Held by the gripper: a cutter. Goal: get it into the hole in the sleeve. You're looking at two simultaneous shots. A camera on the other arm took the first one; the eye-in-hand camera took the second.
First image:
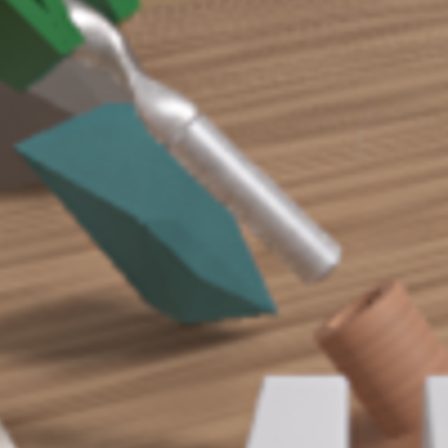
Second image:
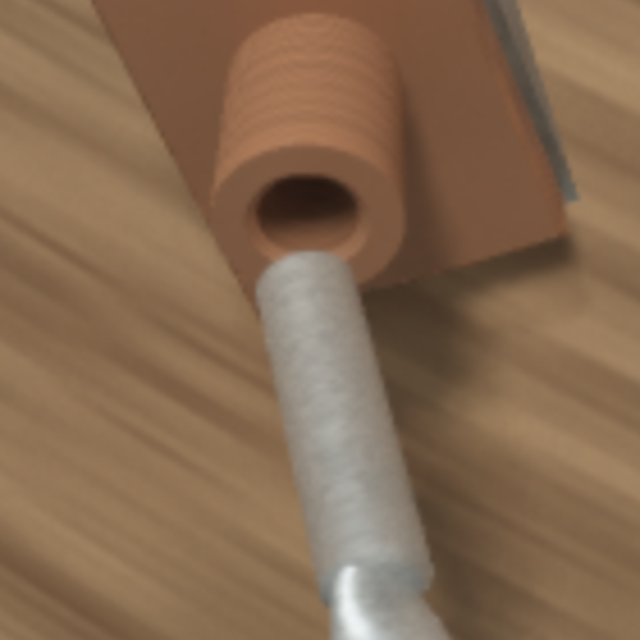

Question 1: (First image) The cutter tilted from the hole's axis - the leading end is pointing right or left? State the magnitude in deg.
11° right
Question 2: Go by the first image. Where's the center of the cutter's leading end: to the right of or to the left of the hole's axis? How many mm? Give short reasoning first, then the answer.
Leading end at x=327, y=270, hole at x=354, y=308
Gap along the axis ≈ 7.0 mm
Pushed straight in, it lands at x=354, y=308
Its miss has a component of 0.5 px left
Scale that way ≈ 6.88 px/mm
Offset = 0.5 / 6.88 = 0.1 mm
Answer: 0.1 mm left
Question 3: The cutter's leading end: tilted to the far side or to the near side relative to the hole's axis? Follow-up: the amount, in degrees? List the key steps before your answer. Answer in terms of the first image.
If it were straight, the cutter would be seen about 81° from end-on
It's seen about 77° from end-on
Its tail end leans 81 - 77 = 4° to the near side, so its leading end points to the far side
Answer: 4° to the far side
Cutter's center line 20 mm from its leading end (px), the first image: x=228, y=174
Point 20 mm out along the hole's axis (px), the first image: x=276, y=196
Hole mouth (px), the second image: x=307, y=222
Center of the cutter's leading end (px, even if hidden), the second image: x=304, y=280
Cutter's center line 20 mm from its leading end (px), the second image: x=352, y=480
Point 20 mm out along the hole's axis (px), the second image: x=296, y=399
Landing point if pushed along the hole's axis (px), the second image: x=307, y=223
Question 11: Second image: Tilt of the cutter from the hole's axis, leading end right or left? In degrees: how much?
11° left
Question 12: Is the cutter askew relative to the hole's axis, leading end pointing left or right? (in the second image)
Left
